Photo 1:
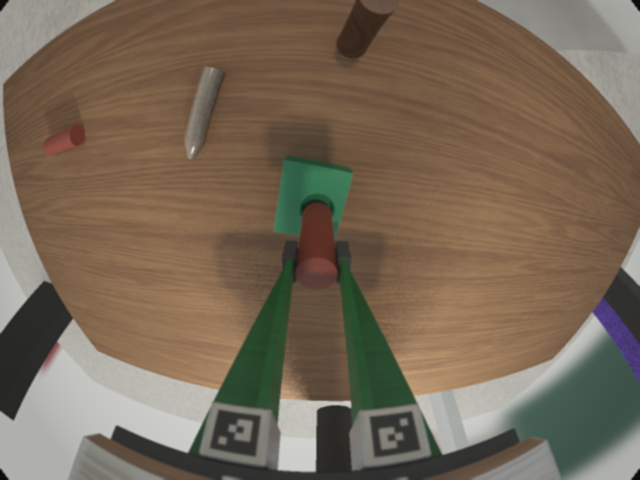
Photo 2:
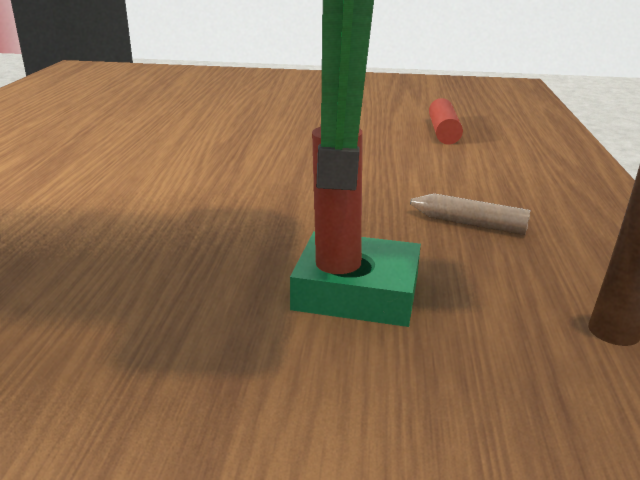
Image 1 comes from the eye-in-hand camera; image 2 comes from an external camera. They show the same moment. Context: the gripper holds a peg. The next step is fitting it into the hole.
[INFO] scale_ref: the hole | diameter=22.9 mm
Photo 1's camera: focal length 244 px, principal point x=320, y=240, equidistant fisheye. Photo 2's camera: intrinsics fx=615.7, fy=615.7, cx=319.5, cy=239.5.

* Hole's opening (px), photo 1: x=317, y=210
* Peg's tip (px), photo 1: x=317, y=216
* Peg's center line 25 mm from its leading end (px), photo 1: x=316, y=233
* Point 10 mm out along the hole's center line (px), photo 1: x=317, y=215
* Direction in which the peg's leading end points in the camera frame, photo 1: [0.00, -0.54, 0.84]
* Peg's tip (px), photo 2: x=338, y=262
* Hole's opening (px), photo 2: x=348, y=263
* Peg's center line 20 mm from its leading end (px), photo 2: x=338, y=225
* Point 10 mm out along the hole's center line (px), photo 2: x=349, y=245
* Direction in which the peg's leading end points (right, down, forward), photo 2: [0.02, 0.89, 0.46]
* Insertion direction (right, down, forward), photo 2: [-0.02, 0.89, 0.47]
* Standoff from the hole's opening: 0.6 mm
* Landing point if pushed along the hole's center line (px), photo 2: x=338, y=263
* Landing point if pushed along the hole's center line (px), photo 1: x=317, y=216
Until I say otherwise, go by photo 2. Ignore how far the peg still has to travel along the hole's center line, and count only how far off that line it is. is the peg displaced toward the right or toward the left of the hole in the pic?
toward the left
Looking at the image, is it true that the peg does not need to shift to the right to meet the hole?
No
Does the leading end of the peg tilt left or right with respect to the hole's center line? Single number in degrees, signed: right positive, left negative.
2.1
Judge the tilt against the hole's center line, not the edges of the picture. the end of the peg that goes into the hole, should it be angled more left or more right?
left
